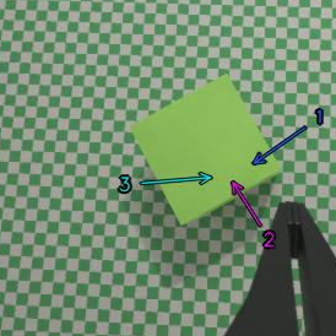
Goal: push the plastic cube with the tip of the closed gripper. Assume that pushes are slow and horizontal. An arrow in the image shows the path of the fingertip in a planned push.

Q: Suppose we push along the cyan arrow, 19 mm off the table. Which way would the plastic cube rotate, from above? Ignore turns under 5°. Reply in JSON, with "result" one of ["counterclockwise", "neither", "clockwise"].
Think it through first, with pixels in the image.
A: The push goes from [141, 183] to [210, 177].
In the image, it goes mostly right.
The center of mass is at [212, 153].
The push's line passes below the center of mass.
Pushing right, below the center of mass, turns it counterclockwise.
Answer: {"result": "counterclockwise"}
